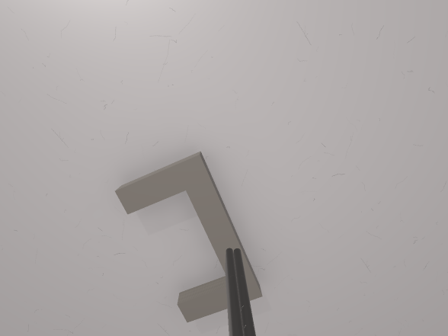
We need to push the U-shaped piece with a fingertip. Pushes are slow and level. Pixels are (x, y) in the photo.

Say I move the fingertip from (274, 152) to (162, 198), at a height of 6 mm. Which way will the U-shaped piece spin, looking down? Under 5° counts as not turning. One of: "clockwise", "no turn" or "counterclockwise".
counterclockwise
